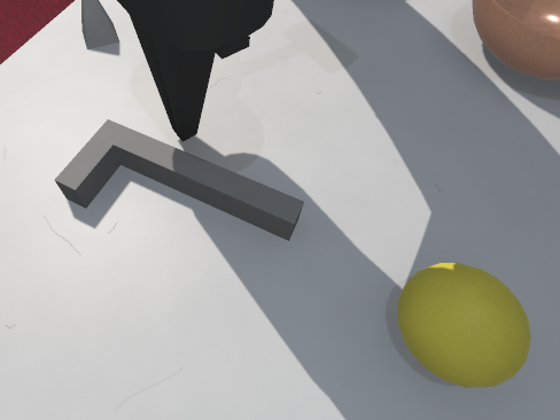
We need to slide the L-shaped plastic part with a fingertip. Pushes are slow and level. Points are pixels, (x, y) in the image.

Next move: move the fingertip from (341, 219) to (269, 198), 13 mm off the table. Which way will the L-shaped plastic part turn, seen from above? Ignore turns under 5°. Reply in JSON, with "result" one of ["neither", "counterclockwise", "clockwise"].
{"result": "neither"}
